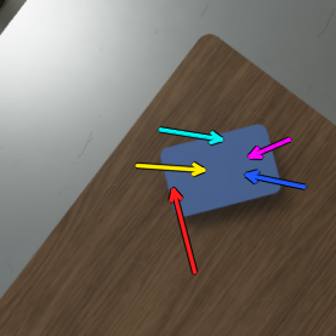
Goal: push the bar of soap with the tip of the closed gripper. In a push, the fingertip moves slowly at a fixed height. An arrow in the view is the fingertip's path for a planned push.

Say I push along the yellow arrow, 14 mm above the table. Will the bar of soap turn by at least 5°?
No.
